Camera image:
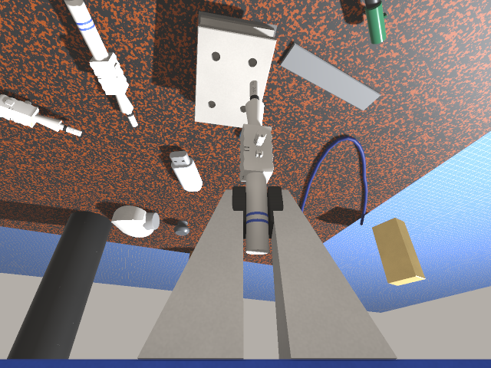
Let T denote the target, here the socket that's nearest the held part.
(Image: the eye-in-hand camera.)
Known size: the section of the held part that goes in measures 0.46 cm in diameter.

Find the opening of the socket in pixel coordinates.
[252, 62]
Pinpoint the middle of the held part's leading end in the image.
[254, 83]
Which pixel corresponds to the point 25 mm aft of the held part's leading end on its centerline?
[254, 121]
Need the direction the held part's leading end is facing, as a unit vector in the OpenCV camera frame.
[0.00, -0.90, 0.45]
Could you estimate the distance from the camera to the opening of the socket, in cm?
17.3 cm
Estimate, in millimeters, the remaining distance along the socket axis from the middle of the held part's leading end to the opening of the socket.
26.3 mm
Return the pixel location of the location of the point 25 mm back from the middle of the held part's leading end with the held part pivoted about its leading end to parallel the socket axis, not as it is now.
[255, 110]
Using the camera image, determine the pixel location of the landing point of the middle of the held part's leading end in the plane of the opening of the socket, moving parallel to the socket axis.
[252, 61]
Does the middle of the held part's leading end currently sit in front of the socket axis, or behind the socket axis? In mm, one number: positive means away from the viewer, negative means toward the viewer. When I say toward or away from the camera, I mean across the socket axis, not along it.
-0.4
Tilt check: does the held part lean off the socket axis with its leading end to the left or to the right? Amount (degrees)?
2° right
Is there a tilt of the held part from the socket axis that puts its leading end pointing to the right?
Yes
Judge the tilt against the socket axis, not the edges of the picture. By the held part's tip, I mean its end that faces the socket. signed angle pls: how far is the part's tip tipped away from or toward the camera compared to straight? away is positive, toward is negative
-16°
